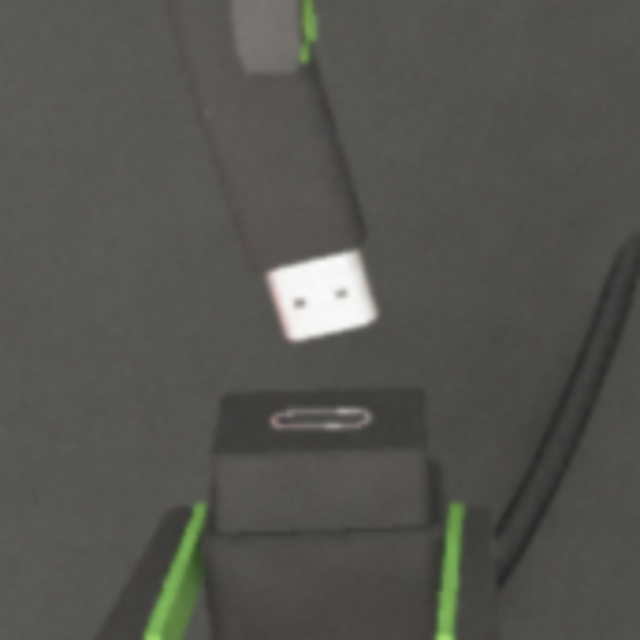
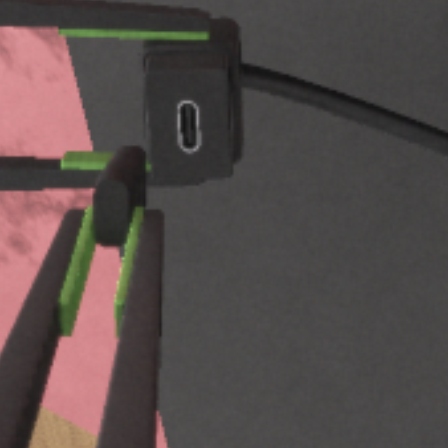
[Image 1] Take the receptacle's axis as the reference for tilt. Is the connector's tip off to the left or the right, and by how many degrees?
The right, 13°

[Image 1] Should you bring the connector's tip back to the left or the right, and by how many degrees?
The left, 13°

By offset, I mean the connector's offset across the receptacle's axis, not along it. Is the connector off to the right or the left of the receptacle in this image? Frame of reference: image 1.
The right

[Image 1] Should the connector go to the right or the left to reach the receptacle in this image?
The left

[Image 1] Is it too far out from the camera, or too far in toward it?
Too far in toward the camera, 7.8 mm.
